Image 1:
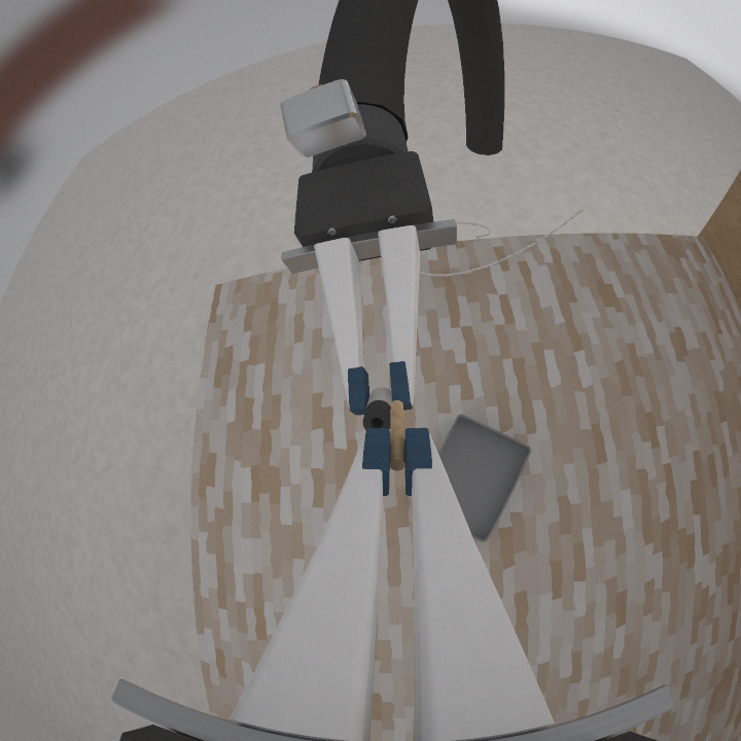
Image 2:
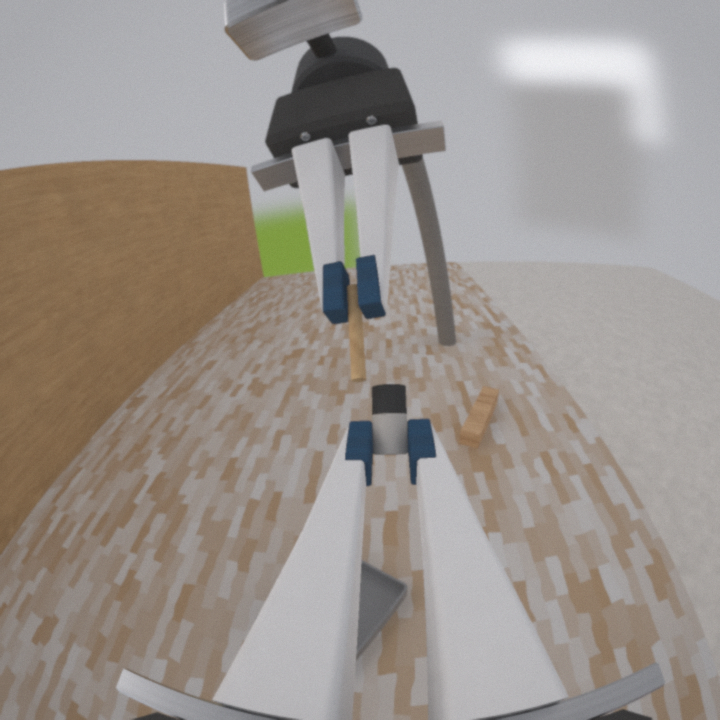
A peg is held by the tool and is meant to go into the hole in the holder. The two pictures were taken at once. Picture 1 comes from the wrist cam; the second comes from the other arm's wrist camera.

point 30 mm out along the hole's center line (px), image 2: (385, 308)
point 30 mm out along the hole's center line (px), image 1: (368, 465)
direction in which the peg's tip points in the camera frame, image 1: [0.06, -0.44, 0.90]
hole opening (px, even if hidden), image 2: (388, 386)
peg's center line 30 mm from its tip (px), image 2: (354, 302)
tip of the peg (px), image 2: (358, 380)
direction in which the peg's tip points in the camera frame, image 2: [0.05, 0.94, -0.33]
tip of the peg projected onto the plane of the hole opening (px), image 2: (358, 383)
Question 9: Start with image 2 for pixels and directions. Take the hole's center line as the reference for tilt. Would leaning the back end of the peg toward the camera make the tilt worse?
No
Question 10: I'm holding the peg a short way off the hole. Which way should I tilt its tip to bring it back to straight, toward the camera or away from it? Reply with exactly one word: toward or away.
away
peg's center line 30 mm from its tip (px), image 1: (397, 452)
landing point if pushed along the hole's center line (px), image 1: (397, 404)
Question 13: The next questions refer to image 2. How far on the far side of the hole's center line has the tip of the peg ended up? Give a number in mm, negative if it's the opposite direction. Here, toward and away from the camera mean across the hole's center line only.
-7.4
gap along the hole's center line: 1.3 mm
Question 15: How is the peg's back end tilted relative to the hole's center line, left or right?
left
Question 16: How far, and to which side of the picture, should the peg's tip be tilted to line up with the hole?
2° to the left
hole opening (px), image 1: (377, 423)
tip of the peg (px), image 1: (397, 405)
